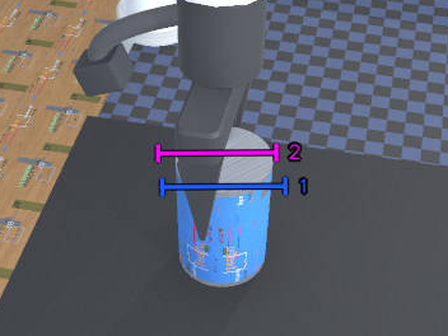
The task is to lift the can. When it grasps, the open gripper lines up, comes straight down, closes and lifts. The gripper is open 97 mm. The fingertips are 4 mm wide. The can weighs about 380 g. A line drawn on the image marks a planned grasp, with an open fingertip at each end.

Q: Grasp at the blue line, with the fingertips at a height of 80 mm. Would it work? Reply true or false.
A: true
